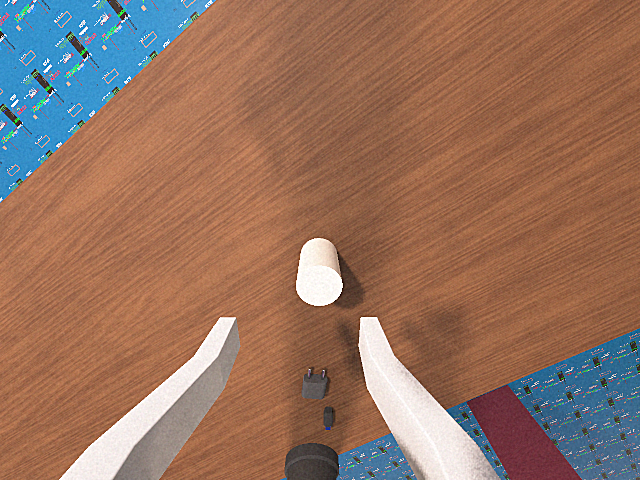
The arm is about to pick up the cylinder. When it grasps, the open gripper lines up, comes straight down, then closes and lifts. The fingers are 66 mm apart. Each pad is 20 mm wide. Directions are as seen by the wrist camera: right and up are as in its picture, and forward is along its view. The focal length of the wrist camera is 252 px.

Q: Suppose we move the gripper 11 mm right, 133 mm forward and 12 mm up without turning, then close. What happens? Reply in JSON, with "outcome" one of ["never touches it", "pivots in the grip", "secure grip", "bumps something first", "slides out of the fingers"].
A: {"outcome": "secure grip"}

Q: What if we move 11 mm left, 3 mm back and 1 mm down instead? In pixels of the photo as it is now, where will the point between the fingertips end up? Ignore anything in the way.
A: (278, 337)

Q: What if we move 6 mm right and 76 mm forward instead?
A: (313, 299)

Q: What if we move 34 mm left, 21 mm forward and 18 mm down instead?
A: (248, 348)

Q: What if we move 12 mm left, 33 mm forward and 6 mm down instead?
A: (285, 323)
